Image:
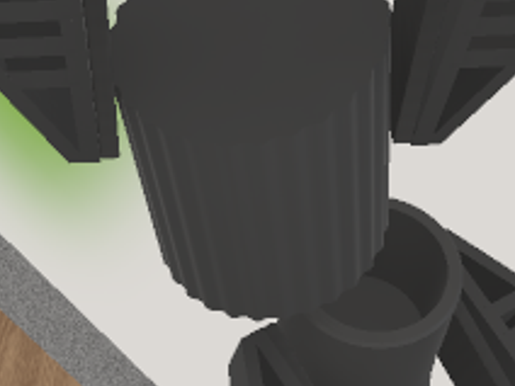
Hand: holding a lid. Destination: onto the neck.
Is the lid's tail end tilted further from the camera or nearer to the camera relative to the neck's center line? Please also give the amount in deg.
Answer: 0°
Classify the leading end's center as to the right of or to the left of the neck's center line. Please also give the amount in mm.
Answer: 14.0 mm left
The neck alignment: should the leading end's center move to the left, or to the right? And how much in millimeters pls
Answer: 14.0 mm right
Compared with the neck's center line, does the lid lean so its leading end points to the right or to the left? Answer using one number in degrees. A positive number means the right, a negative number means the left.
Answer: +10
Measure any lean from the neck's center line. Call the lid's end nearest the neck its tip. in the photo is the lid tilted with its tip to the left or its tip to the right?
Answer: right
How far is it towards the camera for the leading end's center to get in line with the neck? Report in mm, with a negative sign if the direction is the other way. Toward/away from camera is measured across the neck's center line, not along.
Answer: +2.0
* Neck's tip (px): (374, 267)
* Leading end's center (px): (272, 222)
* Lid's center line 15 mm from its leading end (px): (259, 131)
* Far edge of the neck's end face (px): (386, 197)
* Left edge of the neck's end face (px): (290, 253)
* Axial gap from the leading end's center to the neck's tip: 2.6 mm
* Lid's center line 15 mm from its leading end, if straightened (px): (281, 133)
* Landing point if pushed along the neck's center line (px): (270, 236)
